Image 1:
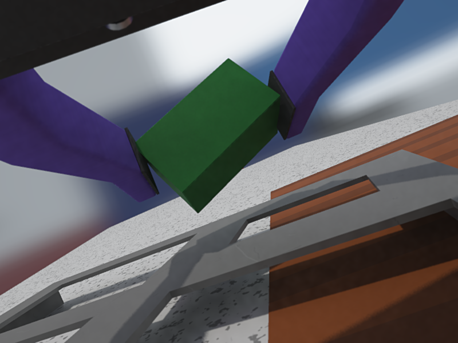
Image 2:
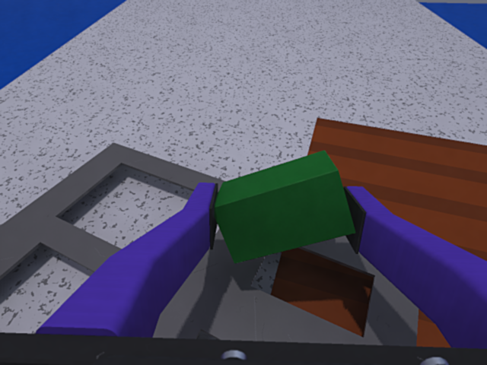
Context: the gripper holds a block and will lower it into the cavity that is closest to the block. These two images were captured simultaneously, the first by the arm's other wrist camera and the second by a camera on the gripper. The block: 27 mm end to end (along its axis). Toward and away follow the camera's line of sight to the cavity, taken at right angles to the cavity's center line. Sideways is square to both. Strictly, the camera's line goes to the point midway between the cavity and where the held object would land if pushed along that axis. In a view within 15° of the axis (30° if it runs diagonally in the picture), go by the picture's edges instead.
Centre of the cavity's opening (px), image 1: [301, 207]
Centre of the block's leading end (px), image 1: [237, 158]
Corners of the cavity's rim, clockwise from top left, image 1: [246, 219], [366, 174], [380, 190], [227, 245]
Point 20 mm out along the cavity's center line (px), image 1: [279, 158]
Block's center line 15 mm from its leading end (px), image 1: [210, 135]
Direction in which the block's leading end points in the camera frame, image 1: [0.72, 0.62, -0.32]
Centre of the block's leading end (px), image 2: [290, 231]
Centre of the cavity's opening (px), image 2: [313, 280]
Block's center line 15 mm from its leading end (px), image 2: [280, 201]
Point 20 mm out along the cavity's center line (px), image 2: [321, 257]
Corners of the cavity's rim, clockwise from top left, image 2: [274, 236], [375, 275], [363, 337], [250, 285]
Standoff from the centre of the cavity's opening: 26.0 mm
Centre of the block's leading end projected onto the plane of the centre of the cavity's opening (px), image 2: [284, 263]
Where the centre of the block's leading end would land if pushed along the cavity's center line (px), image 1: [263, 220]
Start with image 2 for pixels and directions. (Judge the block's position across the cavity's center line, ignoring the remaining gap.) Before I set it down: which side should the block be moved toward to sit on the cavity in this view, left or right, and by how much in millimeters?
Right, 15.4 millimeters
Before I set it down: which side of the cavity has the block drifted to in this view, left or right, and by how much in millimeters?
Left, 15.4 millimeters
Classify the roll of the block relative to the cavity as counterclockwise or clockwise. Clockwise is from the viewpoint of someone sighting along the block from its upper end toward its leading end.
Counterclockwise
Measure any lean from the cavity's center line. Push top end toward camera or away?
toward
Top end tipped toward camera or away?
away
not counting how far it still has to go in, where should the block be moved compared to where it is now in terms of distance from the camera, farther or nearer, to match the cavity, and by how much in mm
nearer, 4.2 mm
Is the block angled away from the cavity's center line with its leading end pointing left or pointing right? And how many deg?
28° right
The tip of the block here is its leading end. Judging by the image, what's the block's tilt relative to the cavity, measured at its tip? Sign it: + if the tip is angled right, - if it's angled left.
28°
